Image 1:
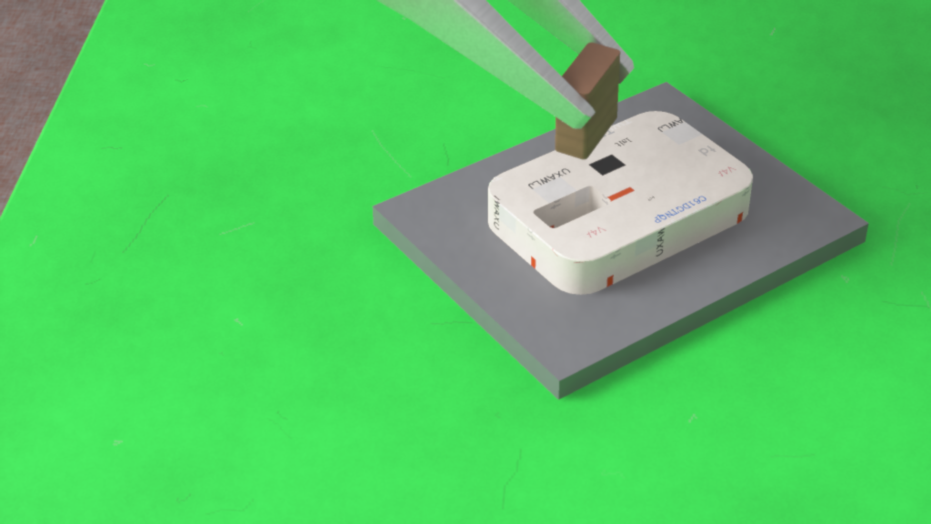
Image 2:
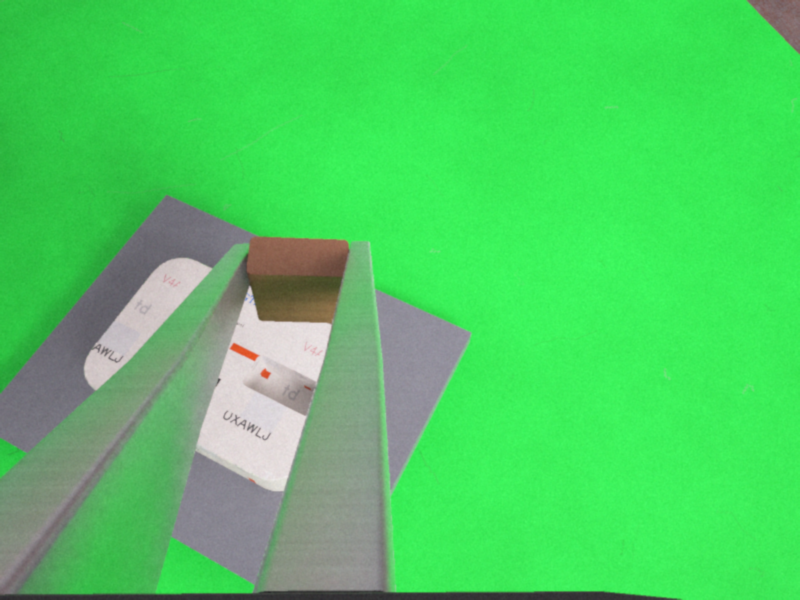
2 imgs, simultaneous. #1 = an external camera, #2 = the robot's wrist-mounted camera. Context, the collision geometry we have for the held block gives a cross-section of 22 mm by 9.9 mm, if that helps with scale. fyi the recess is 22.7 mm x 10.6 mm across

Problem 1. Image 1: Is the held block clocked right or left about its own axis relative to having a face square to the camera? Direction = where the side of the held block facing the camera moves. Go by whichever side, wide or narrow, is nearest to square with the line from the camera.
Left
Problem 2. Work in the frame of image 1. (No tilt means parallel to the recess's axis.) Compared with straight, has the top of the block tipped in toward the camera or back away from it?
It has tipped 3.4 degrees in toward the camera.
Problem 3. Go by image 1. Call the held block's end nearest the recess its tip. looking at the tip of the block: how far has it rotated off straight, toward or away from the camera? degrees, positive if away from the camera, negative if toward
+3.4°
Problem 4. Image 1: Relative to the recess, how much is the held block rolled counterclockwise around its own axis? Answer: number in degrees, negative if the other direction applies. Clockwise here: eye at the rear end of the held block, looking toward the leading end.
27.2
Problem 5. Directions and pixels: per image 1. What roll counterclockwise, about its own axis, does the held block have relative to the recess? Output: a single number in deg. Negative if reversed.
27.2
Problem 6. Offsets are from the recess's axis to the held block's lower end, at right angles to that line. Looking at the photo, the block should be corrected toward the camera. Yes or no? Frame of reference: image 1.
No
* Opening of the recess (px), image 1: (572, 206)
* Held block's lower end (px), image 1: (586, 133)
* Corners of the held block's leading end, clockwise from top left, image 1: (586, 106), (618, 116), (586, 161), (553, 151)
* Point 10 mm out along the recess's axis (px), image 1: (573, 179)
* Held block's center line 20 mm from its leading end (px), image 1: (588, 75)
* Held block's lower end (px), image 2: (303, 305)
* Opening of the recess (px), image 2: (283, 385)
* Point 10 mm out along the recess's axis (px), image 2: (278, 371)
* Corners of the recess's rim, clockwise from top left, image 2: (260, 353), (326, 386), (308, 418), (240, 383)
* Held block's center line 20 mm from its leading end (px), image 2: (299, 262)
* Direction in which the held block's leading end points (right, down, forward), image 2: [-0.07, 0.48, 0.87]
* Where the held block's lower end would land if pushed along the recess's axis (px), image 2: (317, 361)
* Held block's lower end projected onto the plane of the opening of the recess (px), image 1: (581, 231)
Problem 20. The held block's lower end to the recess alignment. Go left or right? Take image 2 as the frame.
Left
